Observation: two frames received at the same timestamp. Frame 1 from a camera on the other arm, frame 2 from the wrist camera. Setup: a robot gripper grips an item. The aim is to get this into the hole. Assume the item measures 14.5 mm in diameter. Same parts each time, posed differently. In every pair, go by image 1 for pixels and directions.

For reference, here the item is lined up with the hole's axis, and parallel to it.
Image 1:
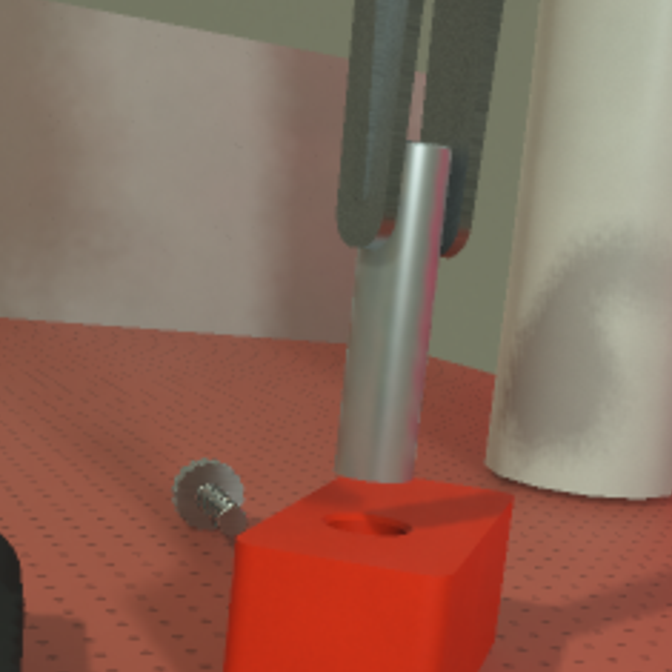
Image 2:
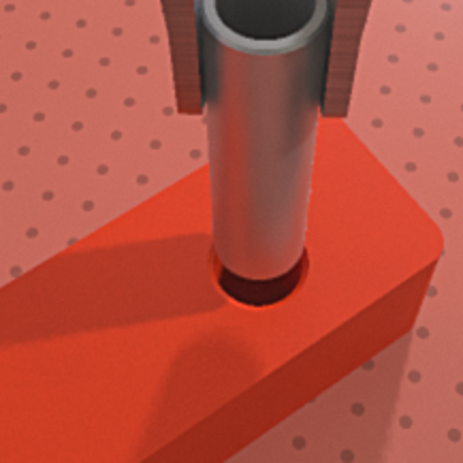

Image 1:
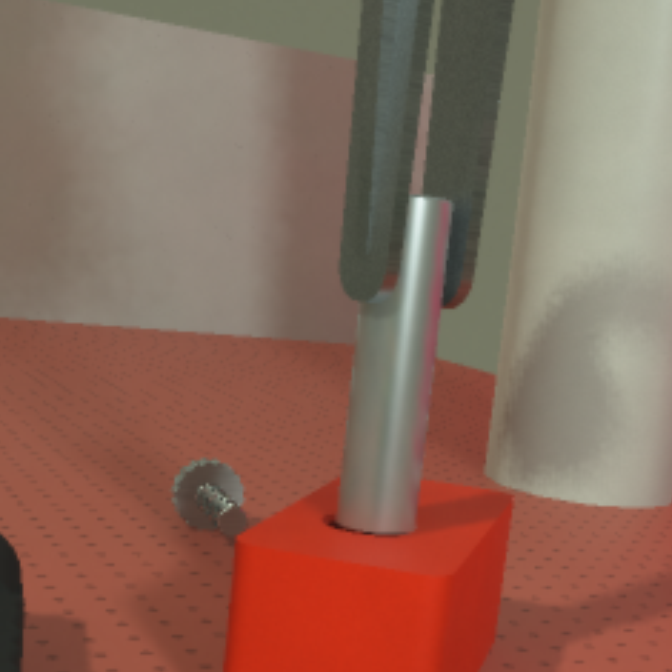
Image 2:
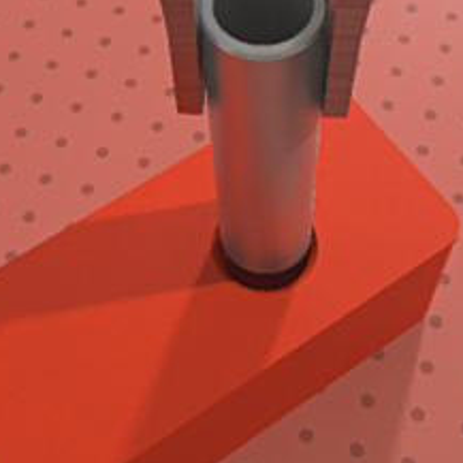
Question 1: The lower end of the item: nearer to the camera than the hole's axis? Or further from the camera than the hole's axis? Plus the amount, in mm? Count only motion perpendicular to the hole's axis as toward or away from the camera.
2 mm nearer
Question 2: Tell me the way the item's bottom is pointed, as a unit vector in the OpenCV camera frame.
[-0.12, 0.98, 0.14]

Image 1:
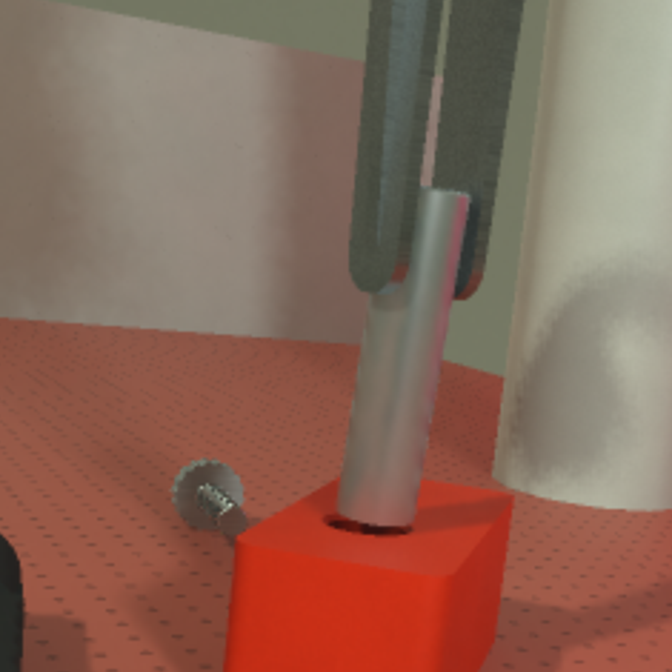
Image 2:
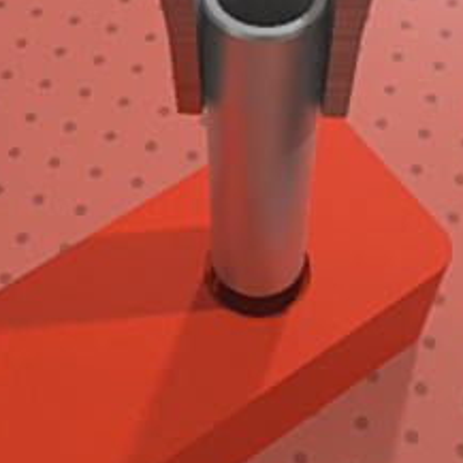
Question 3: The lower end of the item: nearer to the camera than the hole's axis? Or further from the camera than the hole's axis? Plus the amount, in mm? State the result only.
1 mm nearer
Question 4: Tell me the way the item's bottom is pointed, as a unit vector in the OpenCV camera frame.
[-0.17, 0.96, 0.24]

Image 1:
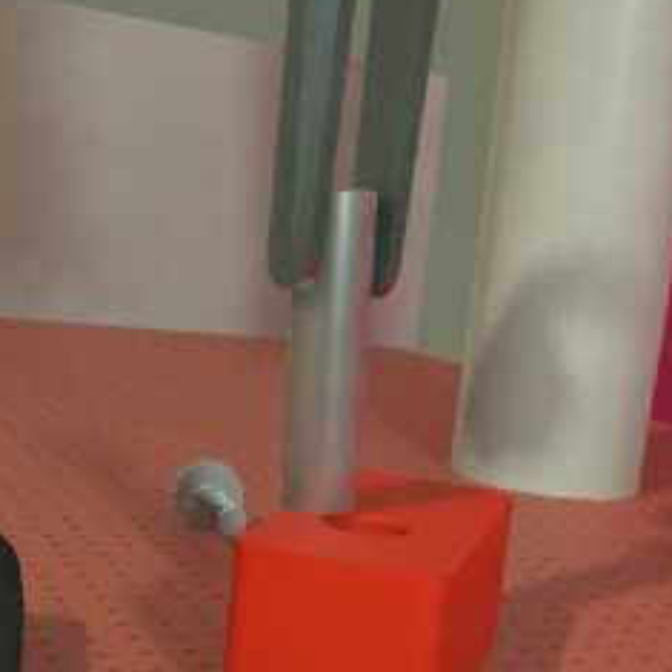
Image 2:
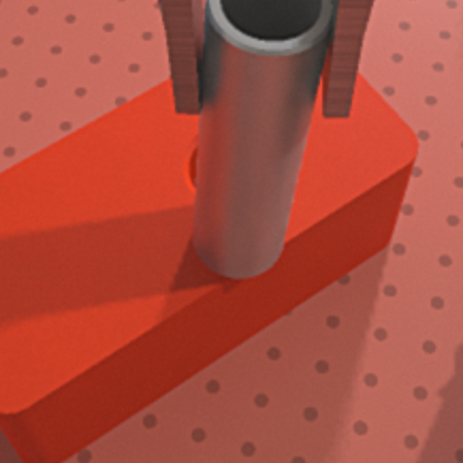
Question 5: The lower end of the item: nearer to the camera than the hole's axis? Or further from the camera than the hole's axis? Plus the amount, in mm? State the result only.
10 mm further
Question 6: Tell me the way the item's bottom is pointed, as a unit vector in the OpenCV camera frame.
[-0.08, 0.97, 0.21]

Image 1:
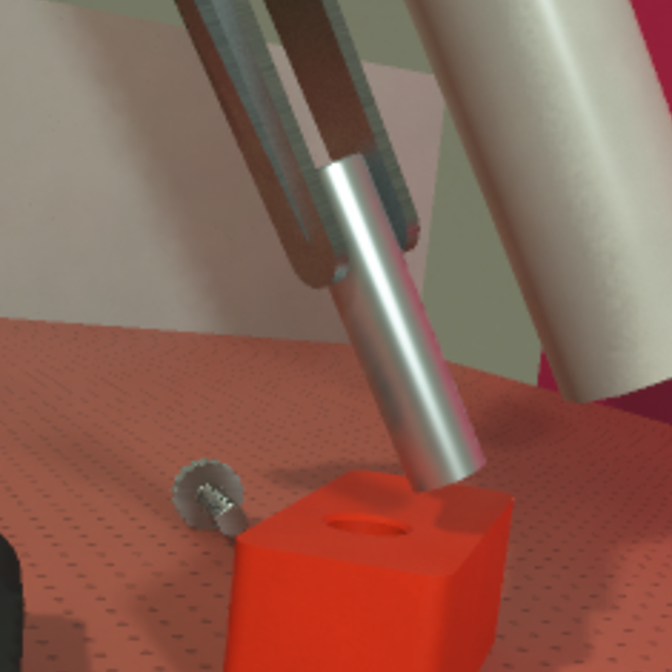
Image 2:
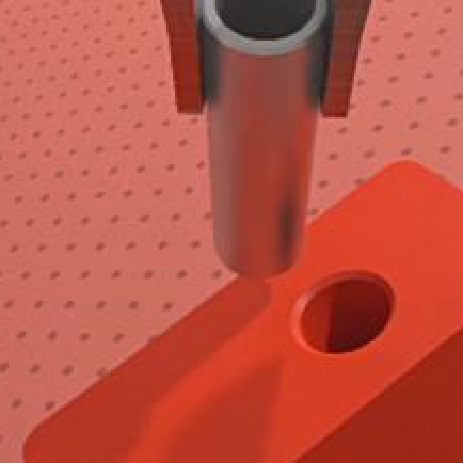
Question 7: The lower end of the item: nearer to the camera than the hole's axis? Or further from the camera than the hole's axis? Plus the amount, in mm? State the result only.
1 mm further
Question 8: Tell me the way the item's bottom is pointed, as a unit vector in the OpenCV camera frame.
[0.38, 0.91, 0.18]

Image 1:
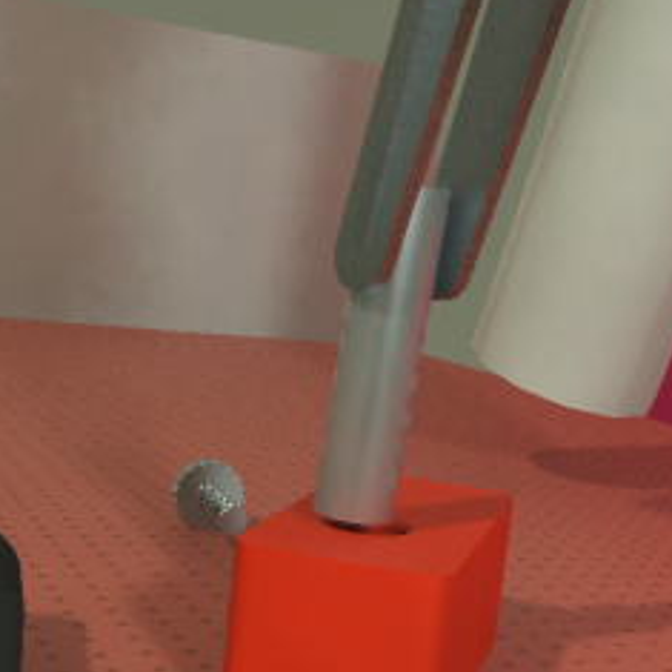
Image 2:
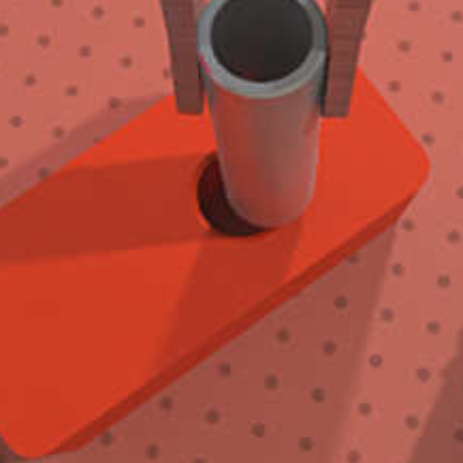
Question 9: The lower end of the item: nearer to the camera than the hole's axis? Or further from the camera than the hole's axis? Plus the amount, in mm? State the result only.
4 mm nearer
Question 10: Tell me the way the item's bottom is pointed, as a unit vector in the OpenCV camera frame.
[-0.18, 0.96, 0.20]
